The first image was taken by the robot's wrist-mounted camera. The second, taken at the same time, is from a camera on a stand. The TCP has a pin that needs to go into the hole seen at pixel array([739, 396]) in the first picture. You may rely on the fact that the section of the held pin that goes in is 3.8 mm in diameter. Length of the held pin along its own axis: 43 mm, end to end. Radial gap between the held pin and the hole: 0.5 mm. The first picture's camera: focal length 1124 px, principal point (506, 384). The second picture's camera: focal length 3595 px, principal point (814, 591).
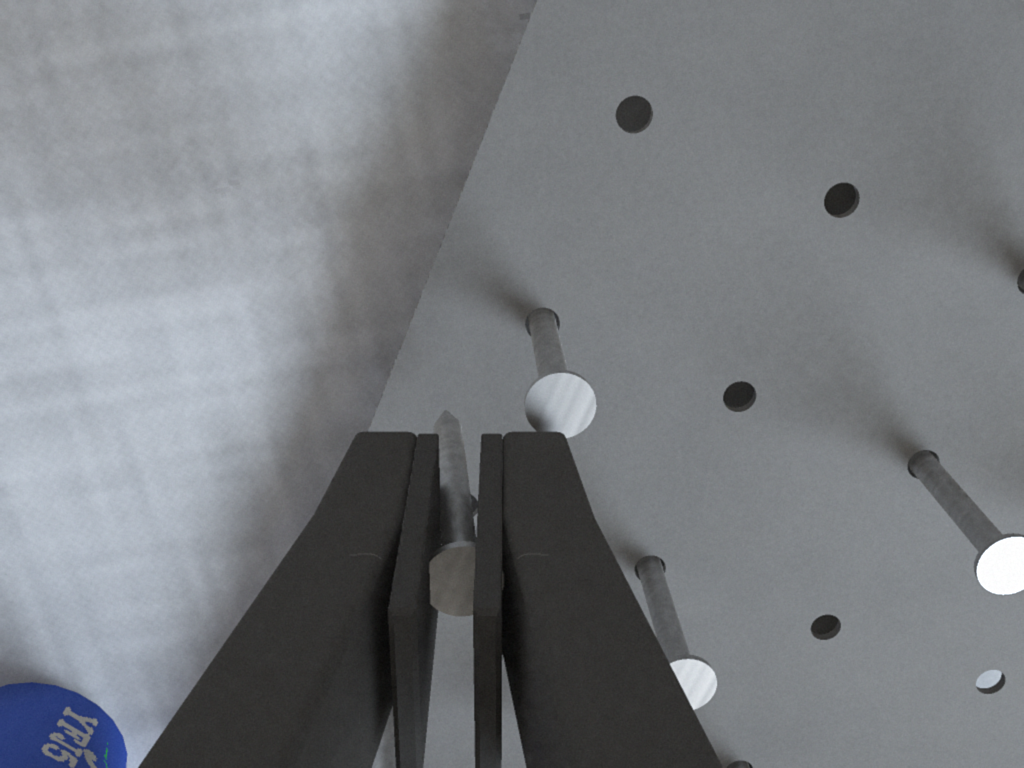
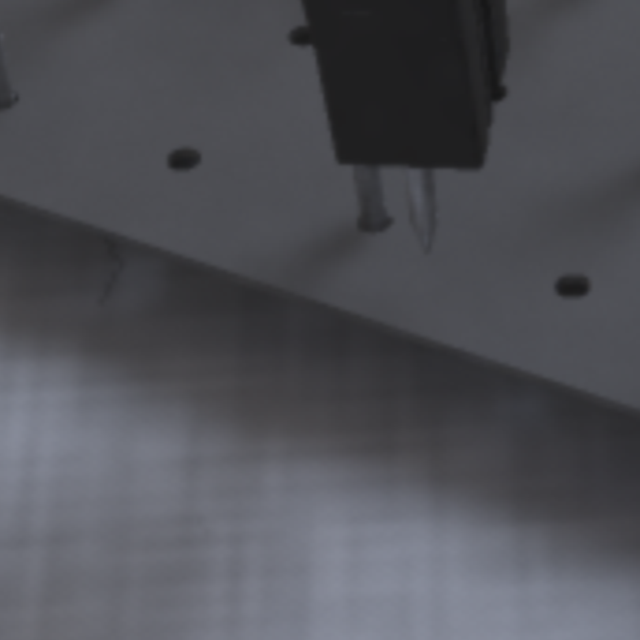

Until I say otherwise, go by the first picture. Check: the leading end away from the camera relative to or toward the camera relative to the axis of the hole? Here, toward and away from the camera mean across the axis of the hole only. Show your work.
The first picture: leading end at (445, 411), hole at (739, 396)
The second picture: leading end at (428, 253), hole at (490, 93)
Let g be the gap along the axis, d the offset away from the first picture's camera, and s the offset to the right in the first picture
s ≈ -39.9 mm
In the first picture it looks -17.8 mm out along the axis: 0.46 g + 0.86 d + 0.24 s = -17.8
In the second picture it looks -19.7 mm out along the axis: 0.79 g + 0.05 d + 0.61 s = -19.7
Solving: g = 6.7 mm, d = -13.1 mm
Answer: toward
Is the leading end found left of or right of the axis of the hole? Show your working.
Leading end at (445, 411), hole at (739, 396)
Gap along the axis ≈ 6.4 mm
Pushed straight in, it lands at (446, 393)
Its miss has a component of 280.8 px left
Scale that way ≈ 7.04 px/mm
Offset = 280.8 / 7.04 = 39.9 mm
Answer: left
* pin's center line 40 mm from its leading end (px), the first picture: (461, 567)
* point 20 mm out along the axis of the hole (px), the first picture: (776, 459)
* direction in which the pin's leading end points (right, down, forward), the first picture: [-0.09, -0.38, 0.92]
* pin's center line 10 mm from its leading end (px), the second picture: (420, 190)
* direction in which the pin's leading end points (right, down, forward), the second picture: [0.02, 0.73, 0.68]
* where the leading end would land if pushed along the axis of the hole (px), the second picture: (432, 290)
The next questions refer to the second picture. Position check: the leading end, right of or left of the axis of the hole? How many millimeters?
left, 10.8 mm
